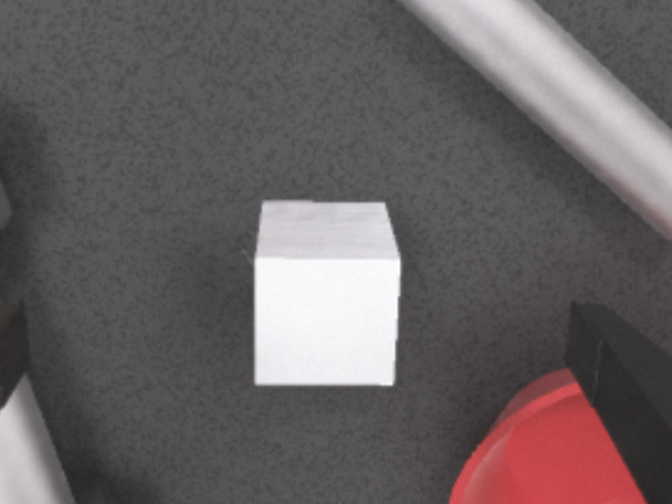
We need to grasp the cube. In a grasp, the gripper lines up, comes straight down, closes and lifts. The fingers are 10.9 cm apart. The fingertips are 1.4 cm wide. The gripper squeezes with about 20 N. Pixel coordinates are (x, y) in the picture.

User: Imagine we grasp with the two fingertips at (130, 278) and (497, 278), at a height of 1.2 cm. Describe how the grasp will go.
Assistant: It's held firmly, and lifts cleanly.
